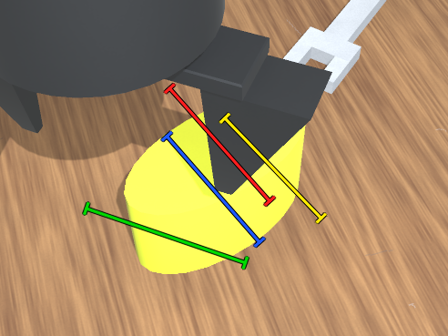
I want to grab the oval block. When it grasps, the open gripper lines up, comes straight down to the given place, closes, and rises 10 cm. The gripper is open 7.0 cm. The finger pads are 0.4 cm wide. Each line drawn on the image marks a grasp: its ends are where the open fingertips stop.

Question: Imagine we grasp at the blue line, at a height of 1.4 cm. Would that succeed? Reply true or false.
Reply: true
